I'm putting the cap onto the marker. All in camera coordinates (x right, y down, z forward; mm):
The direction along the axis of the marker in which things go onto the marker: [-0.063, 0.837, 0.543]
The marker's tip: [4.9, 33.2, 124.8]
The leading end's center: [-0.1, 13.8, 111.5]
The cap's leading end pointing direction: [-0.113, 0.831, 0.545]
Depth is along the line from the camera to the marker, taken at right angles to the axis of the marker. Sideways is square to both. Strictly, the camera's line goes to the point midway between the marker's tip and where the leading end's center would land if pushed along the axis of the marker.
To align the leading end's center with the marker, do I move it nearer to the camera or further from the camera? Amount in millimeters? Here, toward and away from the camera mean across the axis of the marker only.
1.1 mm further
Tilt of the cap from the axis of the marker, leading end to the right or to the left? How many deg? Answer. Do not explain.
3° left
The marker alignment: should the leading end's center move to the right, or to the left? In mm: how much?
6.4 mm right
